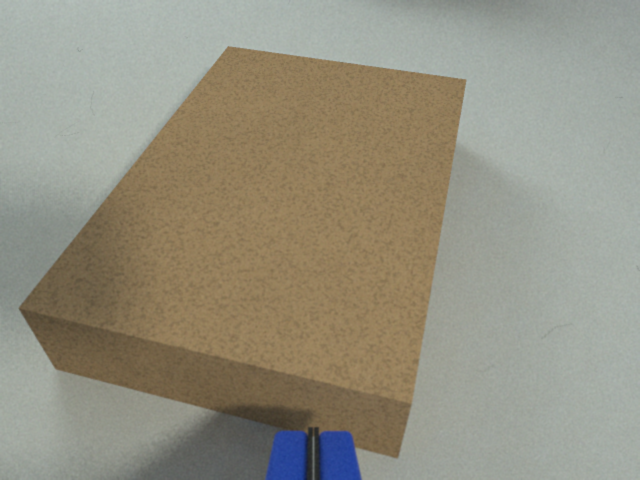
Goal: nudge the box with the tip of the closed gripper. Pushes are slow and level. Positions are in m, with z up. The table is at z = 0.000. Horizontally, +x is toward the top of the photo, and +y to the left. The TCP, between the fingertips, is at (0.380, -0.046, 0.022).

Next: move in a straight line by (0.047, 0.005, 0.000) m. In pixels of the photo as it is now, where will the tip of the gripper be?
(295, 276)

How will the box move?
It slides along with almost no turn.

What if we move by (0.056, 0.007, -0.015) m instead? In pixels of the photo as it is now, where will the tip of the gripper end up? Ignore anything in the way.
(290, 285)

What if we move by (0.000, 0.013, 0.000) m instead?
(248, 450)

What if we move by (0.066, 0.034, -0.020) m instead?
(205, 270)
